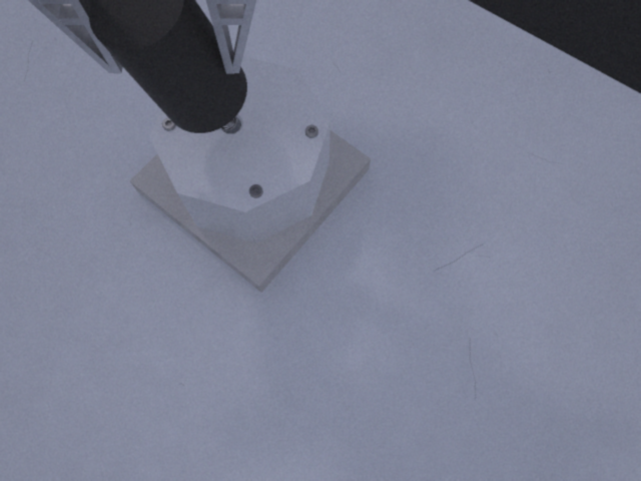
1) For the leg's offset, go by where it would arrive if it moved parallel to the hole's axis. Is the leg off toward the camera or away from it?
toward
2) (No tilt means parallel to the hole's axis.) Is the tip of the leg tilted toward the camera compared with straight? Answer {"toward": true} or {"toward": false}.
{"toward": false}
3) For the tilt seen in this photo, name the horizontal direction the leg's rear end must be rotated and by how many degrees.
Right, 12°
